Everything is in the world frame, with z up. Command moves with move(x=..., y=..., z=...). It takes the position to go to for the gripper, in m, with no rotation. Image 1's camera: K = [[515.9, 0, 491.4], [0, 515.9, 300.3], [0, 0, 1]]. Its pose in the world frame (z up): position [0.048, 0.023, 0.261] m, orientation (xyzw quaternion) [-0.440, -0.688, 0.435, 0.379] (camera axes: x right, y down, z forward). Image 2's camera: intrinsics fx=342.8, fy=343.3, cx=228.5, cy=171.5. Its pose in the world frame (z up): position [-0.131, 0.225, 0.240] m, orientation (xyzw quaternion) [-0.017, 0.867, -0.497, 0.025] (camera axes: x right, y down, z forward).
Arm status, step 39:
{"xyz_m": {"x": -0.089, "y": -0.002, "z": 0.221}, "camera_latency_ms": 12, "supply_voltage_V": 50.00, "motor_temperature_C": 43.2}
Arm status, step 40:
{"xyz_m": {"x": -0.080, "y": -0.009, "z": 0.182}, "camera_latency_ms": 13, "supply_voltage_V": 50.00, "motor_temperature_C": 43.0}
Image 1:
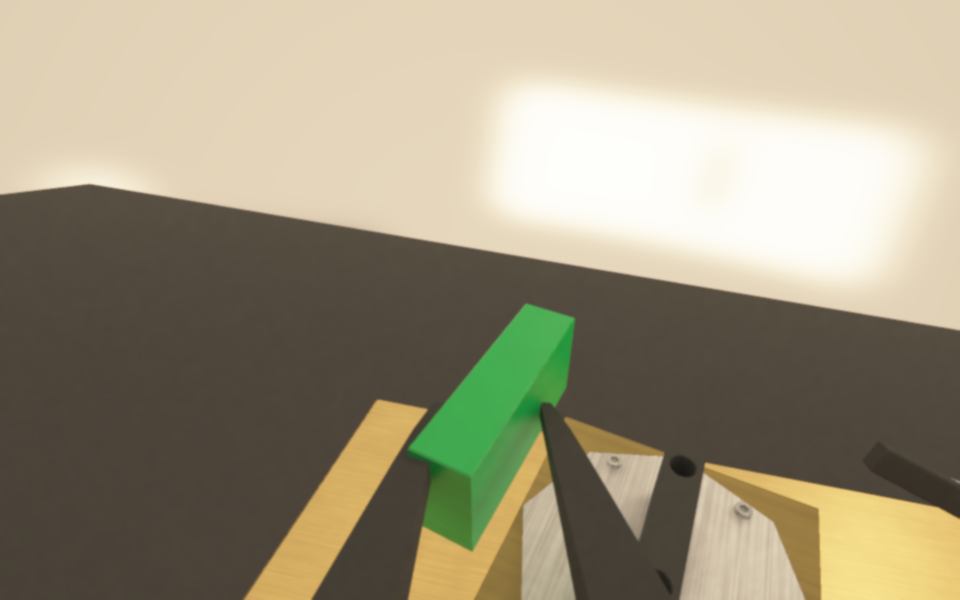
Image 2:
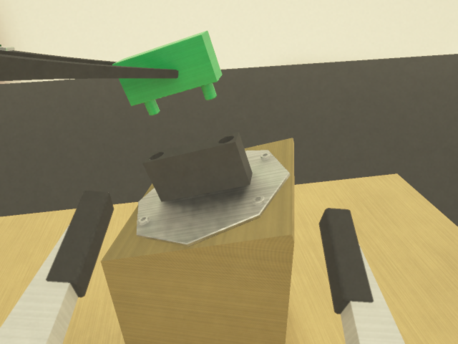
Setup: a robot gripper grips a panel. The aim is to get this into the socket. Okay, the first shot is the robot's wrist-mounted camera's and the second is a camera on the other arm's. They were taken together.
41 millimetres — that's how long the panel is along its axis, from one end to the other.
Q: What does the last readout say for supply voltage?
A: 50.00 V
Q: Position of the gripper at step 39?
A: {"x": -0.089, "y": -0.002, "z": 0.221}
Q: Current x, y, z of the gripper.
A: {"x": -0.080, "y": -0.009, "z": 0.182}
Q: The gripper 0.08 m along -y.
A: move(x=-0.080, y=-0.089, z=0.182)
